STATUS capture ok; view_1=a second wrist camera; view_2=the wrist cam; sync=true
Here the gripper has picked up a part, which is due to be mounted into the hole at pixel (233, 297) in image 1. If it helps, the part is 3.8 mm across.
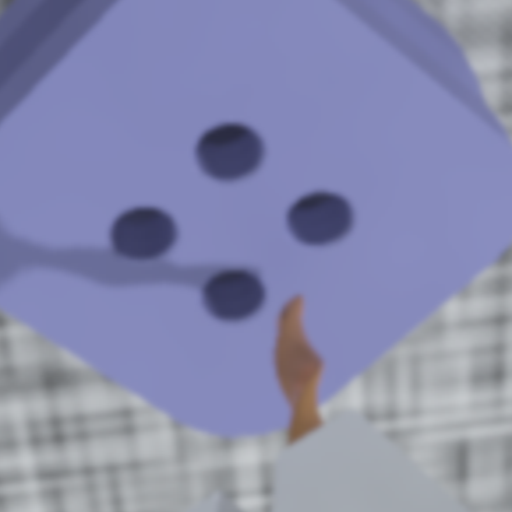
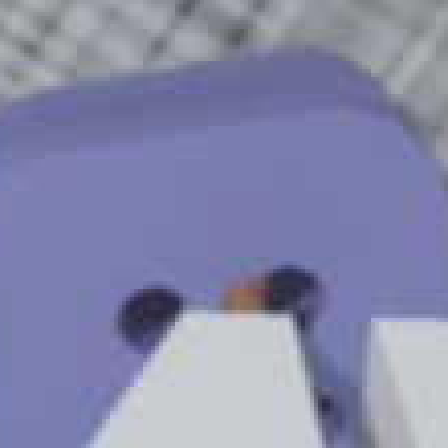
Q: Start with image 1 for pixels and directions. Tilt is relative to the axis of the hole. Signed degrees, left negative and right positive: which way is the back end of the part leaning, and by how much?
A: -3°
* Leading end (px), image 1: (290, 312)
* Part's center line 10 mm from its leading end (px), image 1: (305, 397)
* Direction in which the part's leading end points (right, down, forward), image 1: [0.00, -0.53, 0.85]
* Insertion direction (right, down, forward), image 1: [-0.05, -0.52, 0.85]
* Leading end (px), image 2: (244, 289)
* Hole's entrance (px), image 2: (288, 302)
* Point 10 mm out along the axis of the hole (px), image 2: (308, 358)
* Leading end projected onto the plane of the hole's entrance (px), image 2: (239, 273)
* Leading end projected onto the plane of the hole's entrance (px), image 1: (284, 290)
